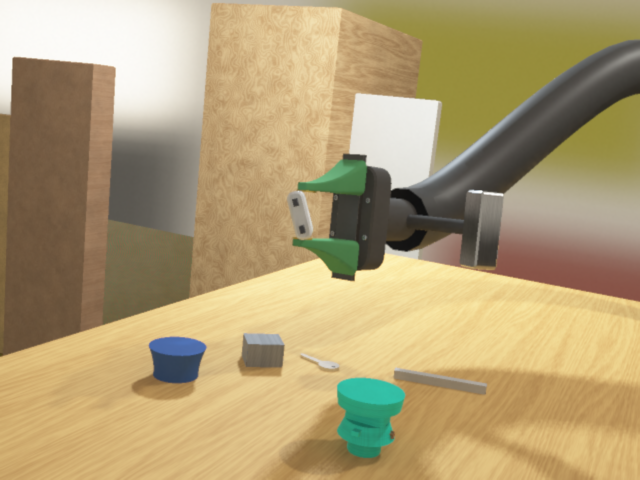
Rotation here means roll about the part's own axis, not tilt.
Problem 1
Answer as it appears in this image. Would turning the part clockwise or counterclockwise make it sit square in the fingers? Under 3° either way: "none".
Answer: Clockwise
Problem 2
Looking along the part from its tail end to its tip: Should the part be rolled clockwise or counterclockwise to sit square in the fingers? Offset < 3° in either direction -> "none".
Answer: Counterclockwise
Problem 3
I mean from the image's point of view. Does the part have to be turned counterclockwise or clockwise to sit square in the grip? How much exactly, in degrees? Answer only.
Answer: 19° clockwise
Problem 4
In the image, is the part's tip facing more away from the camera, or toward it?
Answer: Toward
